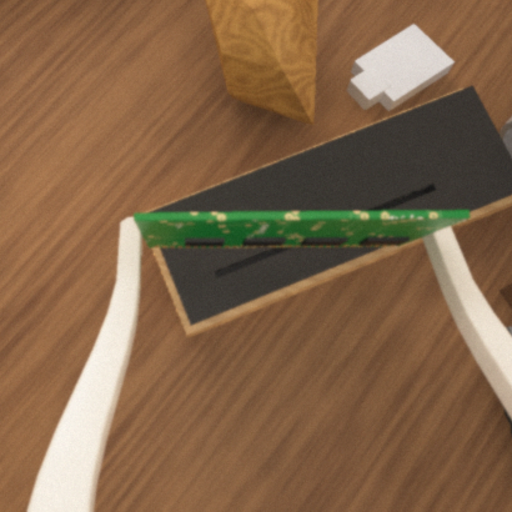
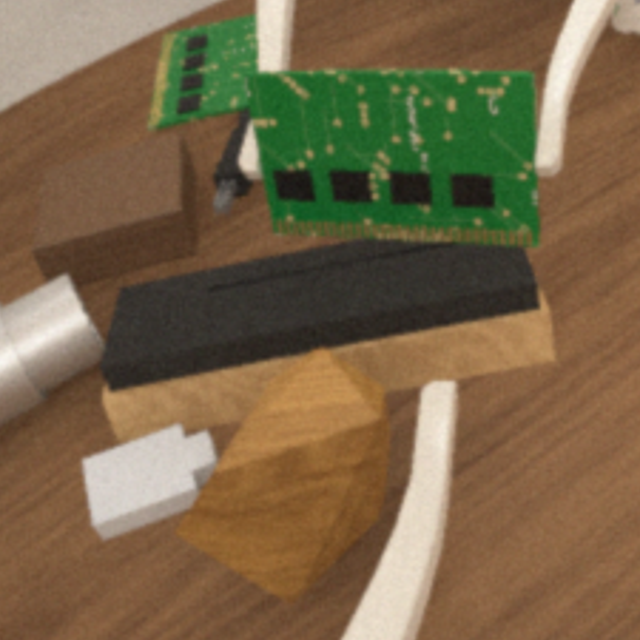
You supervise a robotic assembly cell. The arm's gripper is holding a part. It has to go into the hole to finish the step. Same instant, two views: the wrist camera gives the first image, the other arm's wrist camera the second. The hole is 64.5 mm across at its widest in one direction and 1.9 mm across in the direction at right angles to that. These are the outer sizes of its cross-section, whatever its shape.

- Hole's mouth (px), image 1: (326, 230)
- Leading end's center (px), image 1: (272, 244)
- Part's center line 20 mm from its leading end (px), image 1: (283, 232)
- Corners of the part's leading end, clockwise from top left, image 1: (153, 242), (393, 240), (393, 246), (153, 248)
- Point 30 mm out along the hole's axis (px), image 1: (361, 206)
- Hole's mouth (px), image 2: (337, 264)
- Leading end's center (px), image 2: (402, 238)
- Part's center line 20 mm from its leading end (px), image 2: (392, 160)
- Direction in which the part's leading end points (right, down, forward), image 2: [0.02, 0.77, 0.63]
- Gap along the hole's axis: 5 mm
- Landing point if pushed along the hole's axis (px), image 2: (405, 255)
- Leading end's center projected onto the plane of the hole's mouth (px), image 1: (269, 247)
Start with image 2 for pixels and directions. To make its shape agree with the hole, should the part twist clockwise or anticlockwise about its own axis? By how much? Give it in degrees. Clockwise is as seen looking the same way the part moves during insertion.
21.7 degrees anticlockwise
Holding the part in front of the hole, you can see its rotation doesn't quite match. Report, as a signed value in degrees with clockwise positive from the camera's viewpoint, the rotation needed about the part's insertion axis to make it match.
-21.7 degrees
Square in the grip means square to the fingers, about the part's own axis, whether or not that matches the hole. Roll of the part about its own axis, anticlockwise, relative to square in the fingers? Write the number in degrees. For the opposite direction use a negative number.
0.0
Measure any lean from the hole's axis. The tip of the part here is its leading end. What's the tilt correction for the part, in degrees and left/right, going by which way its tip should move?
2.2° right
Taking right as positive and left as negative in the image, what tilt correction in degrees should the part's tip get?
2.2°
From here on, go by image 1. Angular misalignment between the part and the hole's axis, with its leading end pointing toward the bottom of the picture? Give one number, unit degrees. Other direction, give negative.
-0.8
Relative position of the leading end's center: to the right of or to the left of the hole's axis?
Left
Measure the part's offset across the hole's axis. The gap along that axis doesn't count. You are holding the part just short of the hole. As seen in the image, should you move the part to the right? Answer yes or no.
Yes
